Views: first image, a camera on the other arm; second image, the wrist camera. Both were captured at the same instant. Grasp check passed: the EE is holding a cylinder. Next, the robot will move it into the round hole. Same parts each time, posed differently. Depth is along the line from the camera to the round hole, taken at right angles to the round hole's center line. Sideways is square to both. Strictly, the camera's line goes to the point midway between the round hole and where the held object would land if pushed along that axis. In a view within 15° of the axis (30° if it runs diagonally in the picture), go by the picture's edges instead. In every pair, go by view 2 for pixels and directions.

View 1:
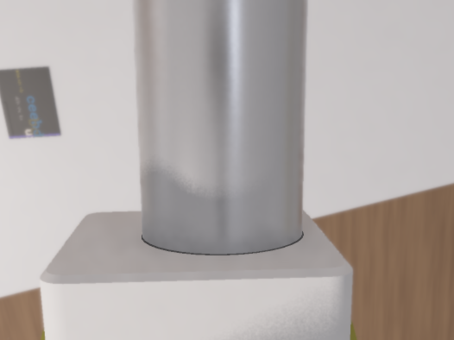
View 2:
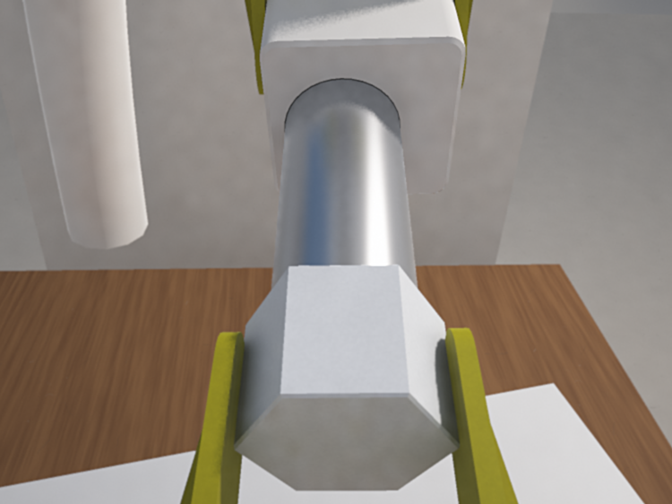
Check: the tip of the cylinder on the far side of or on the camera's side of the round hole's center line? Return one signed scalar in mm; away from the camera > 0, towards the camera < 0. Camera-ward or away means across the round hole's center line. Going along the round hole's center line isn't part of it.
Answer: 0.0
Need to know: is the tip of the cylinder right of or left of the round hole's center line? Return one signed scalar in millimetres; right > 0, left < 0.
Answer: 0.1
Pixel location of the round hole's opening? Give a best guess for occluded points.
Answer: (342, 129)
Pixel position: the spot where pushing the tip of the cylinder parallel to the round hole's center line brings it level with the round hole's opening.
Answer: (342, 129)
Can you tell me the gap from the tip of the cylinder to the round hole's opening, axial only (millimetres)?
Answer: 0.3 mm

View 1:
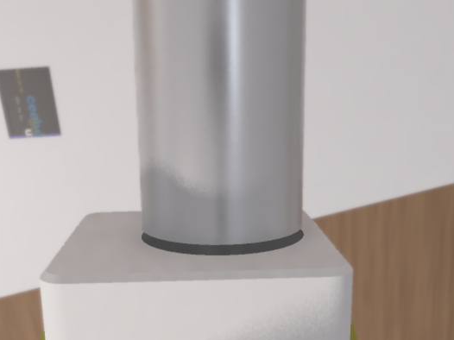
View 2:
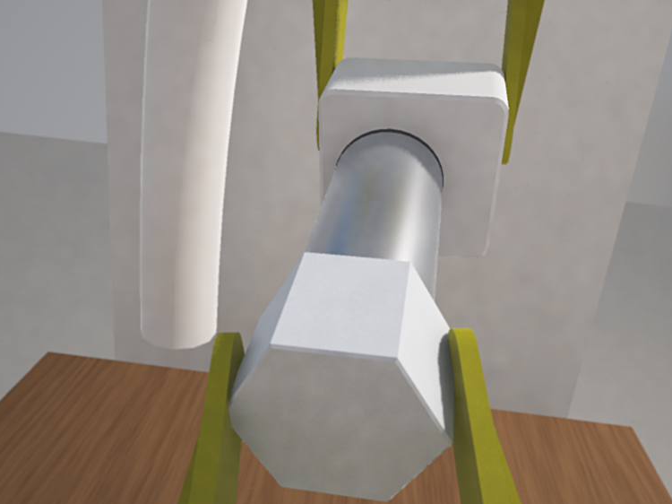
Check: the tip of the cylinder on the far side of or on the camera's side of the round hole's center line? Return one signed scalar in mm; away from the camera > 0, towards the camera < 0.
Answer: 0.0
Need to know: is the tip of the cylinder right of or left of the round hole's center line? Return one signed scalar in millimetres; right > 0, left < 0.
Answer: 0.1
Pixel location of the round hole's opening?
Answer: (388, 180)
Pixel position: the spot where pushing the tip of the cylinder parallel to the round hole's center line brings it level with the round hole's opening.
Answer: (388, 180)
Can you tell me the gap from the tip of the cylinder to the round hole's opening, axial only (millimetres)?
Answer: 1.8 mm

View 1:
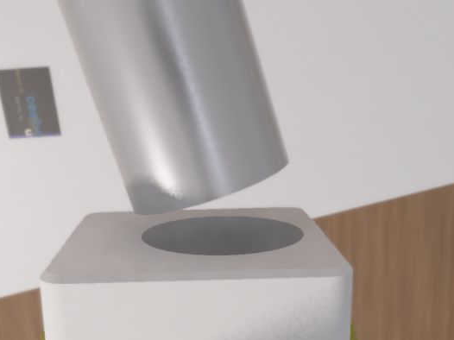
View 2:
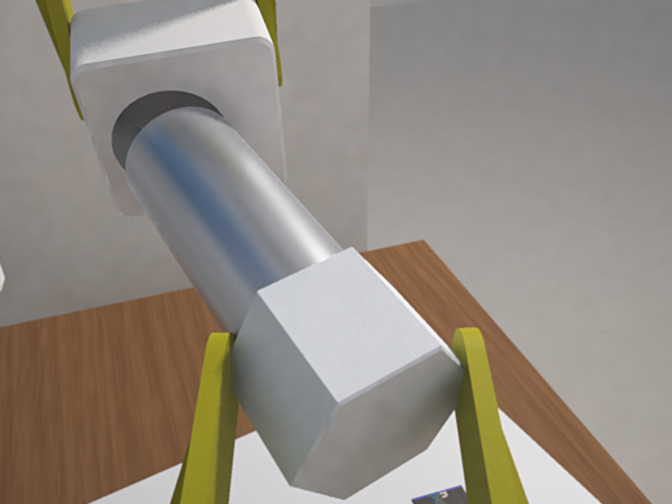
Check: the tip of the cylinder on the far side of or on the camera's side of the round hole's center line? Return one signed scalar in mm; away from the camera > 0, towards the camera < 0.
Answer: -0.5
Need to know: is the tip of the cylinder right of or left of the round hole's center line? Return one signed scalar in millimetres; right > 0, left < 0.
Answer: 2.0
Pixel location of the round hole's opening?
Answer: (171, 141)
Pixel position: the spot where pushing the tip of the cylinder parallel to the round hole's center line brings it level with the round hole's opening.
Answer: (179, 138)
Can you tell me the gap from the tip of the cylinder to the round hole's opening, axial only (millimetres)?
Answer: 9.5 mm

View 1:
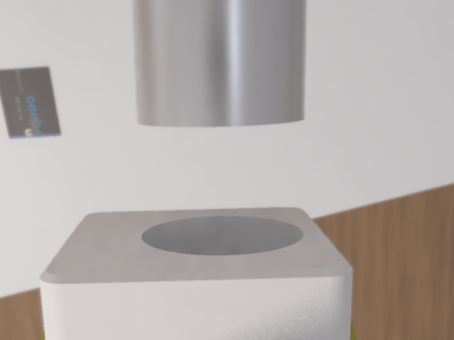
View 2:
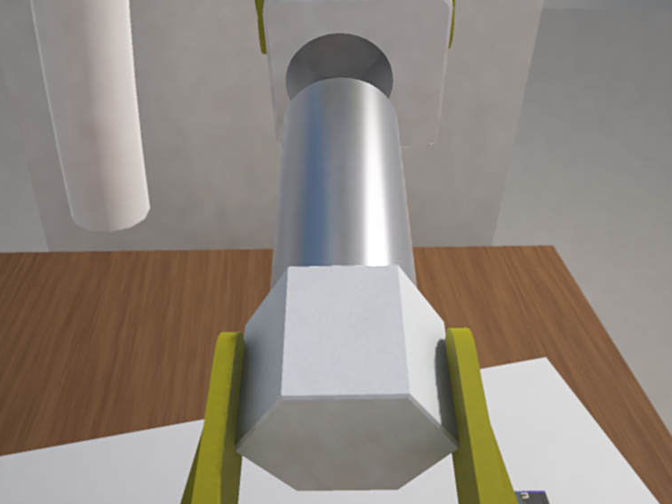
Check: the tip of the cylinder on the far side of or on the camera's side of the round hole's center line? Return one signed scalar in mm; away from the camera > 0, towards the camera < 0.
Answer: 0.0
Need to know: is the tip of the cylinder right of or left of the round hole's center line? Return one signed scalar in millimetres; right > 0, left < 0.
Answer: 0.0
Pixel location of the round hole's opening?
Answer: (339, 83)
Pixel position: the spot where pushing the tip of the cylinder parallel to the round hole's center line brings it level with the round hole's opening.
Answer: (339, 83)
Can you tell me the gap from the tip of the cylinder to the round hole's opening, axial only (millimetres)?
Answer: 21.1 mm

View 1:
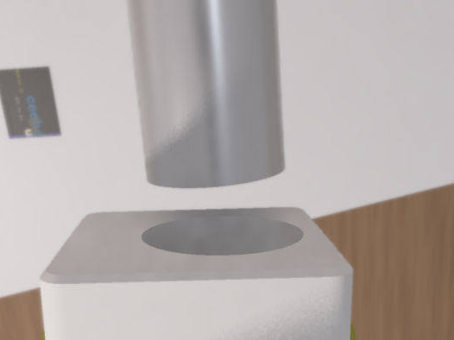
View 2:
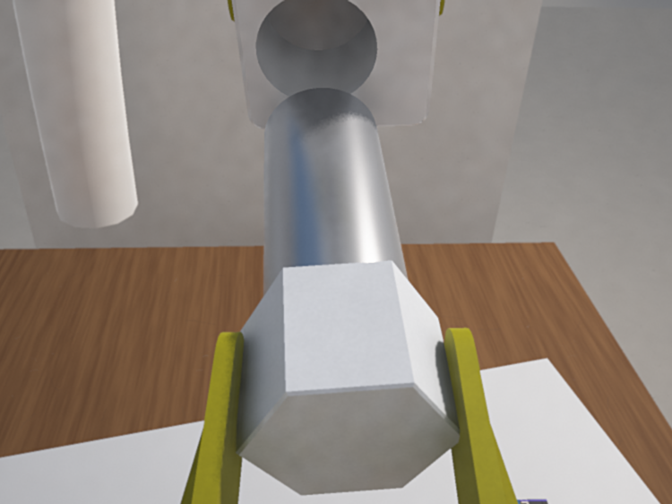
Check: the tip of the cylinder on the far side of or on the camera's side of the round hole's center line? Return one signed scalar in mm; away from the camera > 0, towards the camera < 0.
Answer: 20.5
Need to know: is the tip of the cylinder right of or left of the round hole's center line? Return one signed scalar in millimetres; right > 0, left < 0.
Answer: 1.5
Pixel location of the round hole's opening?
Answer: (316, 51)
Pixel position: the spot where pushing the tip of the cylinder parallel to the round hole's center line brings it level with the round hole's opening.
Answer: (321, 119)
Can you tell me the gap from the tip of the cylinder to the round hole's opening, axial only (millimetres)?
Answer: 8.6 mm

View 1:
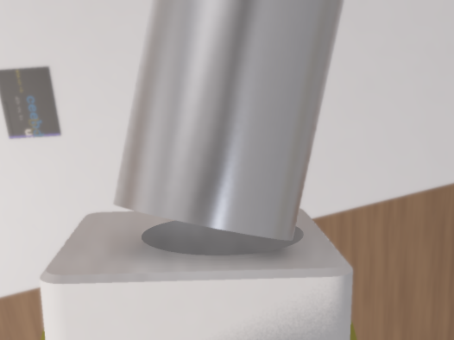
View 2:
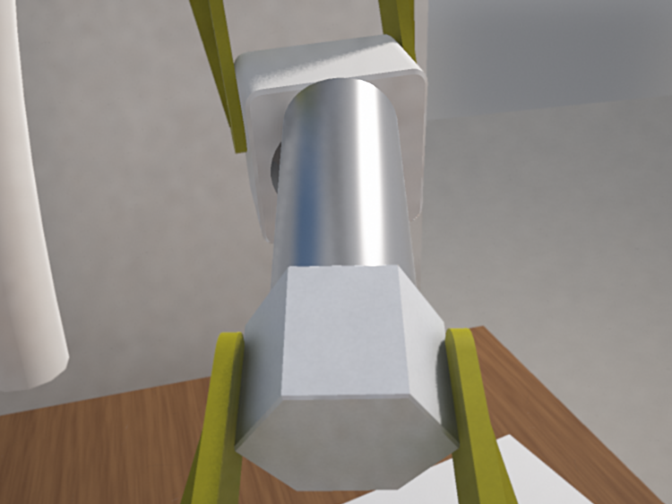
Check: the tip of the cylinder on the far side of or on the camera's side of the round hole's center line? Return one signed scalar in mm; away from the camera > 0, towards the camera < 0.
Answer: -12.2
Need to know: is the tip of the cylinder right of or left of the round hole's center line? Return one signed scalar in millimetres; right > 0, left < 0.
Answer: 8.6
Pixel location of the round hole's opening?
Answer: (324, 168)
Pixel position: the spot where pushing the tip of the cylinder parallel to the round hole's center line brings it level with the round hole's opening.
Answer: (335, 118)
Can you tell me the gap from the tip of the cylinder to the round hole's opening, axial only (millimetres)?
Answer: 5.7 mm
